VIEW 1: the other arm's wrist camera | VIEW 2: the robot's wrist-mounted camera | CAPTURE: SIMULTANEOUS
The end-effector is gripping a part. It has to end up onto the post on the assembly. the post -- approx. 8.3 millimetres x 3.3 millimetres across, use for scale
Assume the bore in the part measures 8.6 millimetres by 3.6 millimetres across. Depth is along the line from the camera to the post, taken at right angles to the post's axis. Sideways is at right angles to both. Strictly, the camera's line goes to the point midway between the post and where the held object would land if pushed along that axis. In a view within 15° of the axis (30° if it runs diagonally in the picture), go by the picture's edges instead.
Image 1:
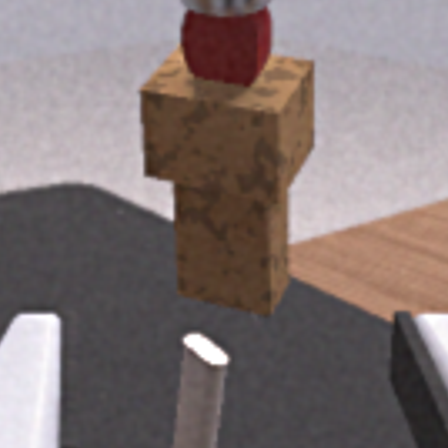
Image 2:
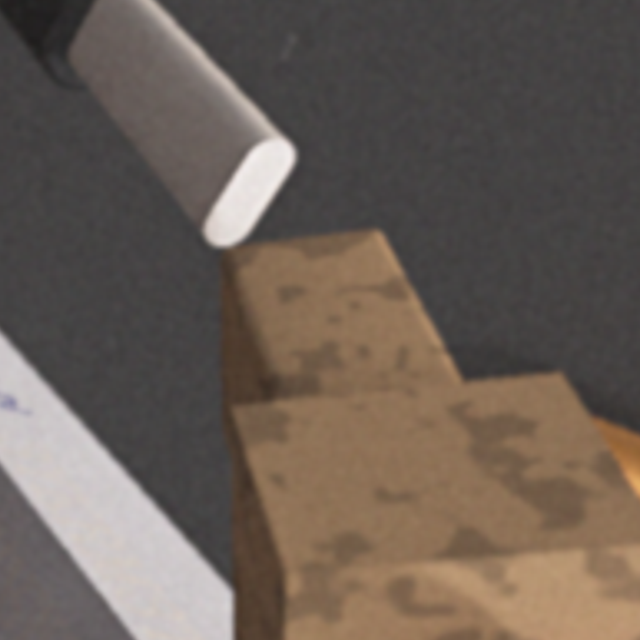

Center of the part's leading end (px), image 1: (233, 288)
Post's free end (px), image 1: (206, 349)
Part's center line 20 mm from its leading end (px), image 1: (230, 172)
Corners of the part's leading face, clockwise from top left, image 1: (199, 260), (290, 281), (269, 319), (176, 296)
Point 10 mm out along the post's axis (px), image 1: (213, 289)
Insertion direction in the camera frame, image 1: [-0.08, 0.96, 0.26]
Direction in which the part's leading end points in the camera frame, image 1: [0.07, 0.91, 0.40]
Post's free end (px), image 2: (248, 193)
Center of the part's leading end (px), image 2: (297, 335)
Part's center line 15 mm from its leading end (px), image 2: (353, 470)
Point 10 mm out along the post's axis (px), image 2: (311, 267)
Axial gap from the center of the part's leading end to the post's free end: 12.0 mm
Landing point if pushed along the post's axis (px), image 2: (224, 243)
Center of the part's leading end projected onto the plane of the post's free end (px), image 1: (224, 361)
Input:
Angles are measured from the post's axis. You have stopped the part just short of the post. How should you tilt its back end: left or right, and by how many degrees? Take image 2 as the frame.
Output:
Right, 8°
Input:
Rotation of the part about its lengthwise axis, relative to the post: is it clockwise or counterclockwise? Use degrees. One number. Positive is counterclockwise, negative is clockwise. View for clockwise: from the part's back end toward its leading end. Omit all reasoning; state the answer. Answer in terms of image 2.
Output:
33
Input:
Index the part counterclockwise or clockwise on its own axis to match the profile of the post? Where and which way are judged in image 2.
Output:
Clockwise
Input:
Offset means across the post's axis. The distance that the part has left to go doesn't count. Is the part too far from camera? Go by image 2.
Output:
Yes
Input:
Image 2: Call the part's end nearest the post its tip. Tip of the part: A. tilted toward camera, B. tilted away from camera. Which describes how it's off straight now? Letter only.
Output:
B
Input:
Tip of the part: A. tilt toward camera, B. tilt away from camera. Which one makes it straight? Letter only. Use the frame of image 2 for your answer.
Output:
A
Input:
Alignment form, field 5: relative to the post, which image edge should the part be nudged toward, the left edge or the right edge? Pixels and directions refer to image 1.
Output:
Left edge
